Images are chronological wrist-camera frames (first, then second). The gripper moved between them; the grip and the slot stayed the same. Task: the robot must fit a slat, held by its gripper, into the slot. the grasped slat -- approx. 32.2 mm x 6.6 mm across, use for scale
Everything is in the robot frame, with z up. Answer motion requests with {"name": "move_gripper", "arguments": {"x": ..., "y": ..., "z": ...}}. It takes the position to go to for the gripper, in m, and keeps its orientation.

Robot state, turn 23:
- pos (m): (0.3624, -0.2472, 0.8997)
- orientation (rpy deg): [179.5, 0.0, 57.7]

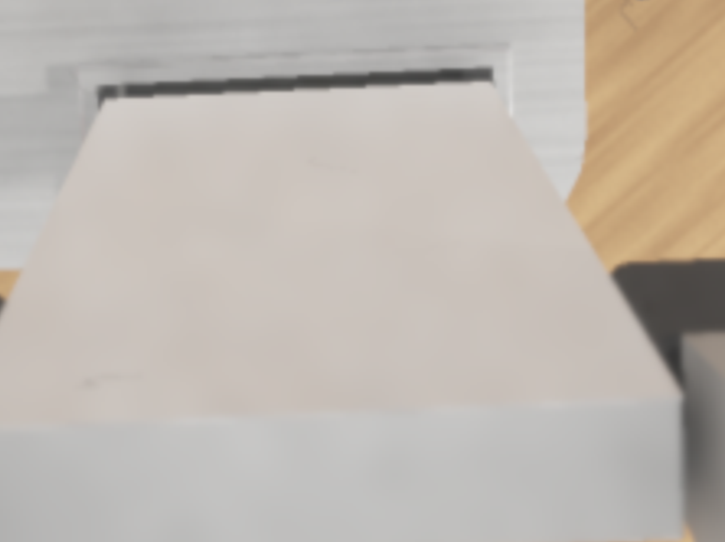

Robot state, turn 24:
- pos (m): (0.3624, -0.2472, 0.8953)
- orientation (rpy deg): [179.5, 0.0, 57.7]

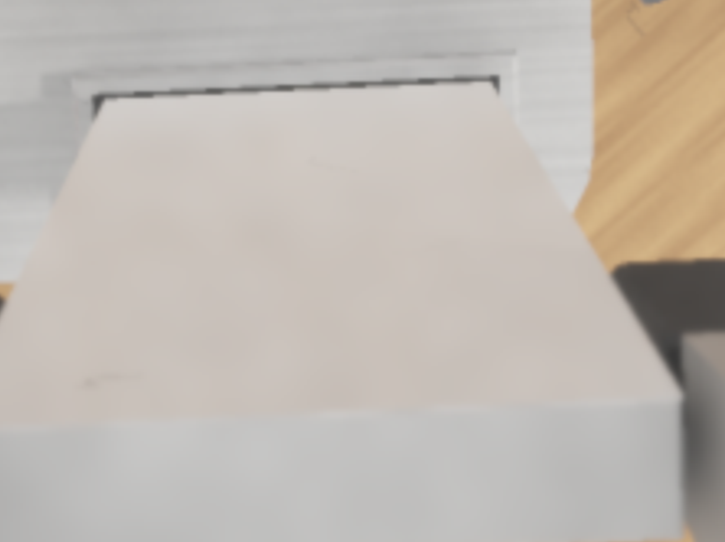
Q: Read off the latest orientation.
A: [179.5, 0.0, 57.7]
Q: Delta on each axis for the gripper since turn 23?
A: (0.0000, 0.0000, -0.0044)
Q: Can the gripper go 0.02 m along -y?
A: {"name": "move_gripper", "arguments": {"x": 0.3624, "y": -0.2672, "z": 0.8953}}
